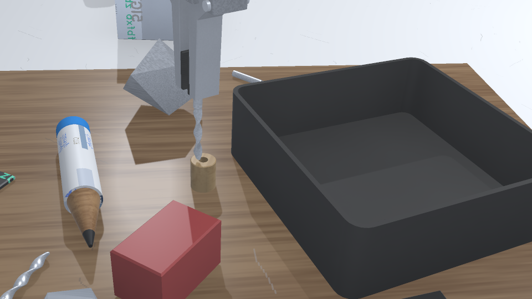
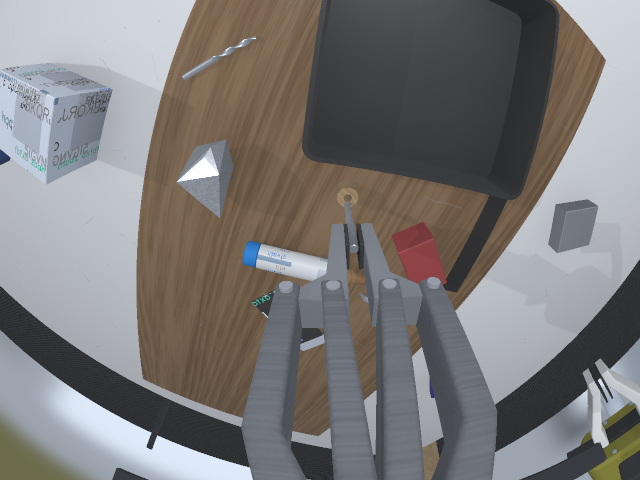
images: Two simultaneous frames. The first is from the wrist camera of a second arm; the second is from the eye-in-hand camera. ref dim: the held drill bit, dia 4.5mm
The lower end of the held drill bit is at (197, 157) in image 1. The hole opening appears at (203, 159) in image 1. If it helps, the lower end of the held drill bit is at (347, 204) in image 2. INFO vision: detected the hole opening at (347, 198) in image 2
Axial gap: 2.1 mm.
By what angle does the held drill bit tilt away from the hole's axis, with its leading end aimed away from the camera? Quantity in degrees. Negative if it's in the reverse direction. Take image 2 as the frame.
0
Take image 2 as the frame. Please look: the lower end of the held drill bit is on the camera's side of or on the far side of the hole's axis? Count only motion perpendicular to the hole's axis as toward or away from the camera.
far side
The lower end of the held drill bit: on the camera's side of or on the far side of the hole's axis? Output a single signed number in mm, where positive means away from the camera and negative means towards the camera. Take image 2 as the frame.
+3.0
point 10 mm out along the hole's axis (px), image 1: (203, 143)
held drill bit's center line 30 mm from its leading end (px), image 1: (197, 106)
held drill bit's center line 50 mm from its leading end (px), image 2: (353, 245)
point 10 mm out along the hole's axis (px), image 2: (348, 204)
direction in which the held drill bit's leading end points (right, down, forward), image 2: [0.03, -0.49, 0.87]
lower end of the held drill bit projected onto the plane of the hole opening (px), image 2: (347, 202)
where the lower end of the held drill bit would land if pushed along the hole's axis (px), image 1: (197, 161)
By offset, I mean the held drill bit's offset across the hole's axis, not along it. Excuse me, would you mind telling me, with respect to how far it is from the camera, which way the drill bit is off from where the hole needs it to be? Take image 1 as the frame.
Too near the camera
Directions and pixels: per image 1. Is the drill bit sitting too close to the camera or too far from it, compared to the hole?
Too close
